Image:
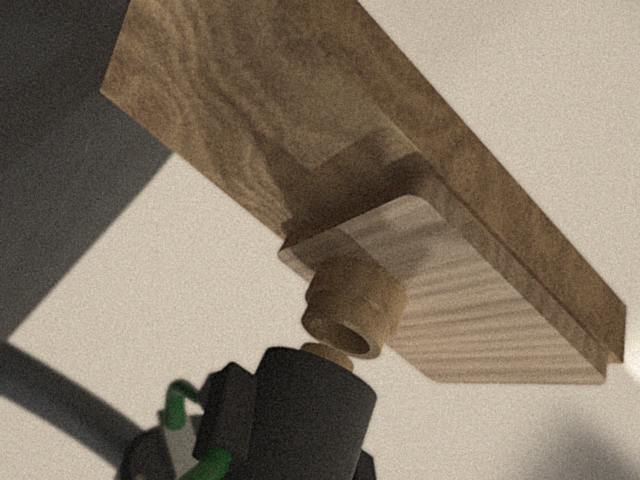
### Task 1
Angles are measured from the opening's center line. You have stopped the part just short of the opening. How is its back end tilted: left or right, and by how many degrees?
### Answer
Right, 2°
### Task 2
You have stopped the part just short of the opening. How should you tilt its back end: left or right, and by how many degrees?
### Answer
Left, 2°
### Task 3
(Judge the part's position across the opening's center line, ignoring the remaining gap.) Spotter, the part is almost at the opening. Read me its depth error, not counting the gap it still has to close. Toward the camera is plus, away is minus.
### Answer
-5.0 mm
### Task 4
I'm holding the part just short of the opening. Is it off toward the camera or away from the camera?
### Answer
It's off away from the camera.
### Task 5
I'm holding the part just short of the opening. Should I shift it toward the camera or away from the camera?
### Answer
I should shift it toward the camera.
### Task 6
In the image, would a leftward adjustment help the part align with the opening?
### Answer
No
